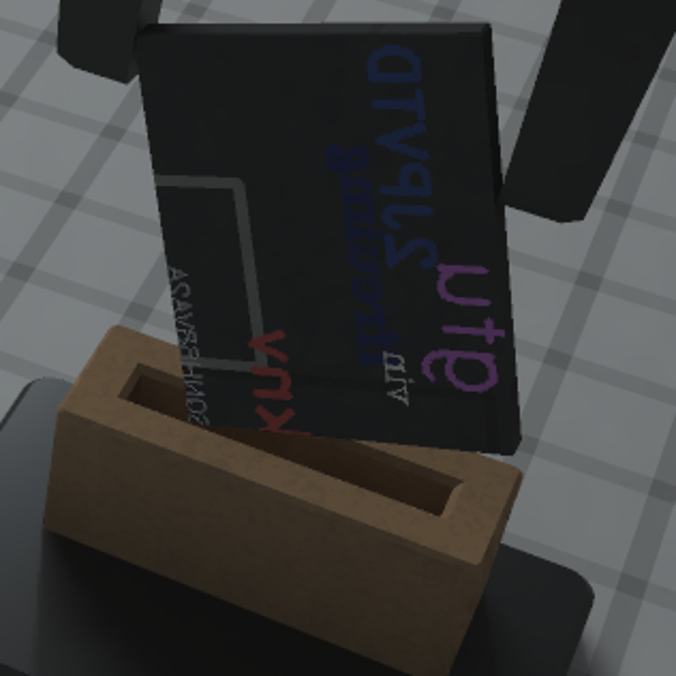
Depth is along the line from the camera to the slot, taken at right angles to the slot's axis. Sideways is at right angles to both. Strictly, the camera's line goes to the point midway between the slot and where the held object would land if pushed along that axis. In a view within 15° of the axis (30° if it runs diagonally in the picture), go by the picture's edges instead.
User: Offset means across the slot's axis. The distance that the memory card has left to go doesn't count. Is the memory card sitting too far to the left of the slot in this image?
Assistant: No

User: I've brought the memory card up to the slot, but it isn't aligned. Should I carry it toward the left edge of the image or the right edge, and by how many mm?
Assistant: The left edge, 4.3 mm

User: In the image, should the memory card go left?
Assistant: Yes

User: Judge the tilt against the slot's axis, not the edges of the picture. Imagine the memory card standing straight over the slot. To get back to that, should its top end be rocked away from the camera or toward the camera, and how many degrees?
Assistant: Toward the camera, 12.0 degrees.

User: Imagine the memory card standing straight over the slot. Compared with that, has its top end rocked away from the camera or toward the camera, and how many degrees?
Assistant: Away from the camera, 12.0 degrees.

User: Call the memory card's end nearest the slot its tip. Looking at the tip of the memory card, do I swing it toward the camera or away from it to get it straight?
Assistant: Away

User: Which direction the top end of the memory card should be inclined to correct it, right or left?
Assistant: It should be inclined to the right.

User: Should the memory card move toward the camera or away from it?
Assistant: away

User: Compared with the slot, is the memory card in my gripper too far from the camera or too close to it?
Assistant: It's too close to the camera.
